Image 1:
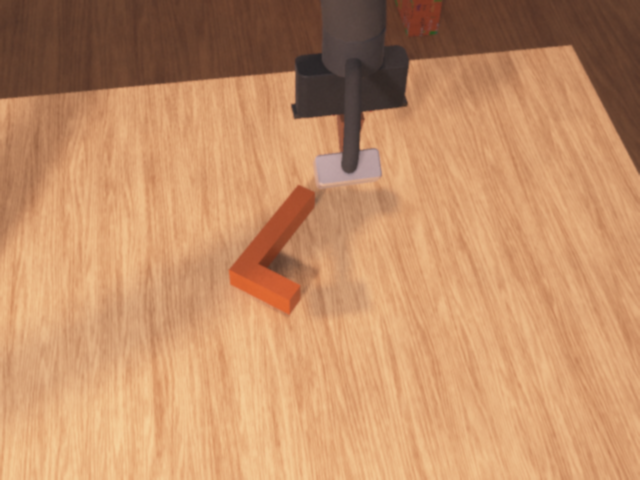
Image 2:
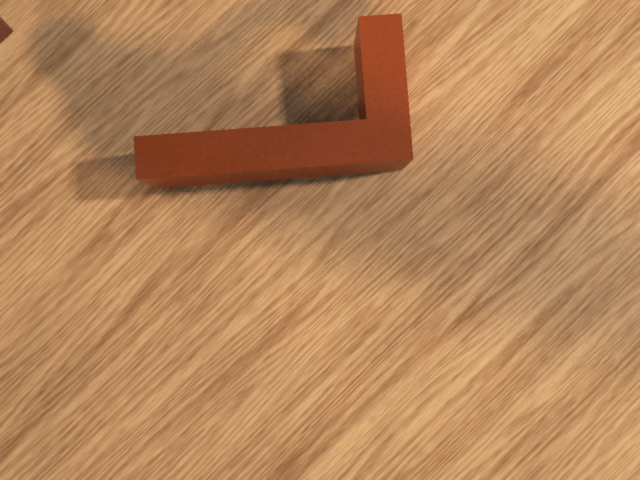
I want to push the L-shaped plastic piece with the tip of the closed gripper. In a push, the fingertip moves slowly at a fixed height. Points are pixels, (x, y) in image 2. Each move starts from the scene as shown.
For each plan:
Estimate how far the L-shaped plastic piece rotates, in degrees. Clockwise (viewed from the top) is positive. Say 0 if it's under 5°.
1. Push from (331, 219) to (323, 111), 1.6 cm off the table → -26
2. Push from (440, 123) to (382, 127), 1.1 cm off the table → 0
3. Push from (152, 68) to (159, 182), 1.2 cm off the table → -17
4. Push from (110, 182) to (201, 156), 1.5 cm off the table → 0
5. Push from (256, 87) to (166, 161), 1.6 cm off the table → -12
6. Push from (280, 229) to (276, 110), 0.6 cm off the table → 32
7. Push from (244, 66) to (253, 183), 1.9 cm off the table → -27
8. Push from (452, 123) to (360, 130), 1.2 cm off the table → 0
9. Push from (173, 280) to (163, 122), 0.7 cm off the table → 24
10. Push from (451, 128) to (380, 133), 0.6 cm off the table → 0
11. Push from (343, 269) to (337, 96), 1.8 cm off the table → -30
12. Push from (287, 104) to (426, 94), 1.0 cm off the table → 12
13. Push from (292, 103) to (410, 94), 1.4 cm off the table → 9
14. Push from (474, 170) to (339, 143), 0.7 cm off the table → 0
